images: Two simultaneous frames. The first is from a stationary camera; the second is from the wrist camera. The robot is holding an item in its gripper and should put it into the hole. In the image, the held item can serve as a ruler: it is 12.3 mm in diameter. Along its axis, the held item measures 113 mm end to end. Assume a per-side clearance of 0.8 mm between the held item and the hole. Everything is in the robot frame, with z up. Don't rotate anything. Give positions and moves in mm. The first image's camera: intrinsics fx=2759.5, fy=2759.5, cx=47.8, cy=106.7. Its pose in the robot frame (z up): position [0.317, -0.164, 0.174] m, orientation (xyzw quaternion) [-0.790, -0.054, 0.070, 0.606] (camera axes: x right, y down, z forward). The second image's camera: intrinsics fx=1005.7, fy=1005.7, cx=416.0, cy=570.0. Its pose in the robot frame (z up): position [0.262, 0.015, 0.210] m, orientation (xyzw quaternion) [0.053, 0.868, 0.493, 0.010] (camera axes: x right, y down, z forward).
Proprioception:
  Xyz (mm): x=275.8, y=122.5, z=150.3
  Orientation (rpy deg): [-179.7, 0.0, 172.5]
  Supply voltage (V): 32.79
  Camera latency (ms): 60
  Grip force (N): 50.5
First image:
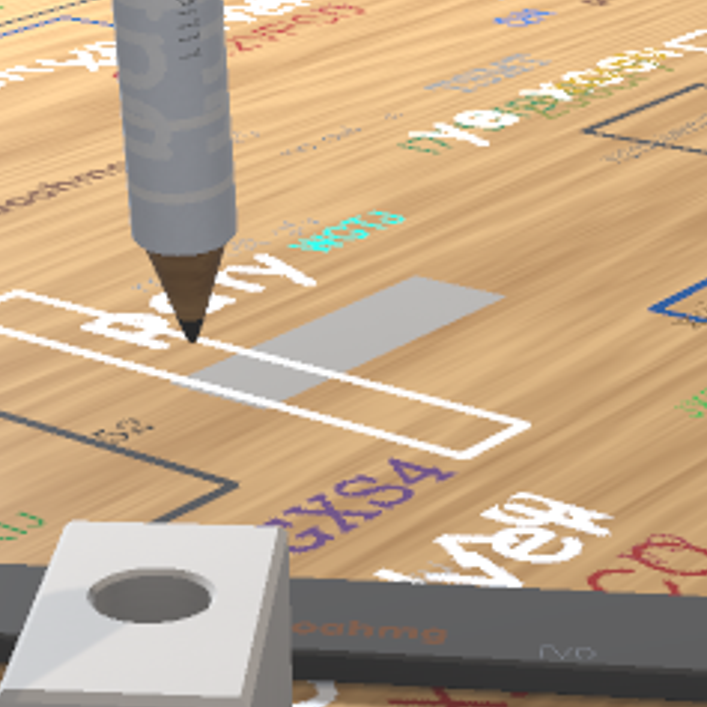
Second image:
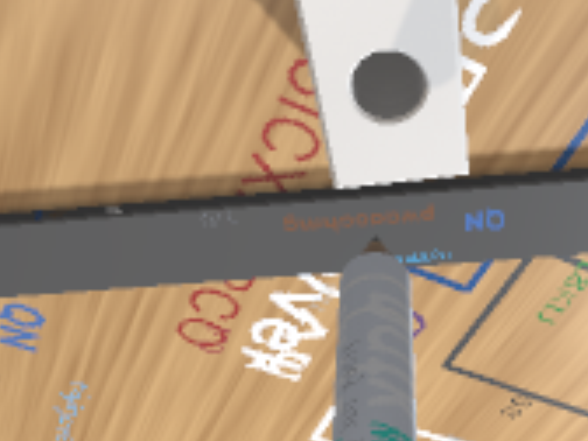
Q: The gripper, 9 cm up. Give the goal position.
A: x=275.8, y=122.5, z=240.3
